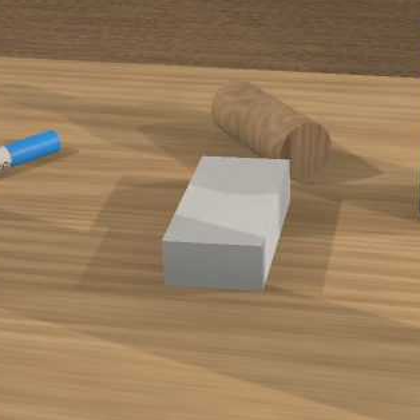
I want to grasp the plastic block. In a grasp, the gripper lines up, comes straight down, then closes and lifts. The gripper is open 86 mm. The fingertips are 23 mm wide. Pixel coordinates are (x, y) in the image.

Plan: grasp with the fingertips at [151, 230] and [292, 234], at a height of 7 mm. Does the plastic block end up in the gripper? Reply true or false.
true
